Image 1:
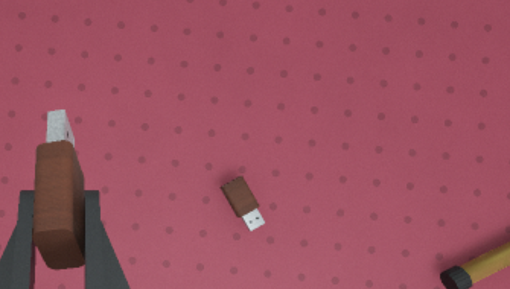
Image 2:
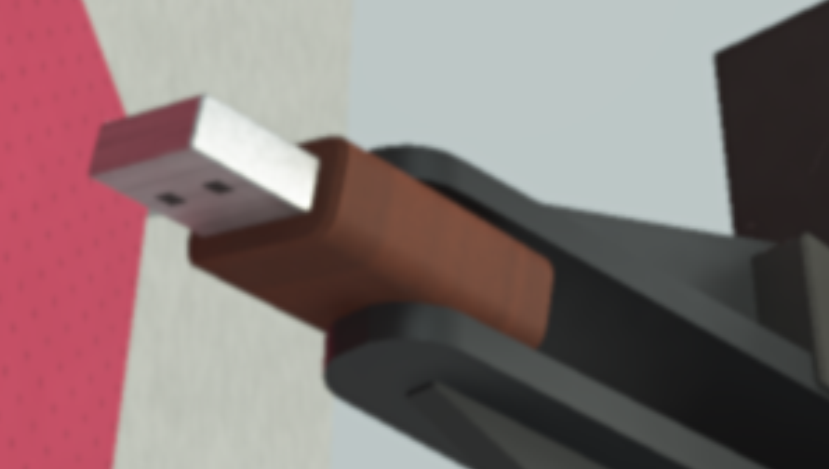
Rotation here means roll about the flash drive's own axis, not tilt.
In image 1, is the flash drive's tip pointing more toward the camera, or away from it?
away

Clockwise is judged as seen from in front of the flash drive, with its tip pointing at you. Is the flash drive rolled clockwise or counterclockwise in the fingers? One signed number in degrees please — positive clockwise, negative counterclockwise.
12

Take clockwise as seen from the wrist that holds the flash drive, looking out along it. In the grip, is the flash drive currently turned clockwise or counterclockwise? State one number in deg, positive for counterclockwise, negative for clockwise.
12

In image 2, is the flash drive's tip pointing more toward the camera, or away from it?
toward

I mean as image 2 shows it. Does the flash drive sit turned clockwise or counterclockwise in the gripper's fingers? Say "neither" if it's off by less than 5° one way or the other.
clockwise

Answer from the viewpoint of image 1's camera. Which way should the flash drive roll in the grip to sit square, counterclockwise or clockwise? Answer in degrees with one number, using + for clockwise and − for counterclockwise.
12
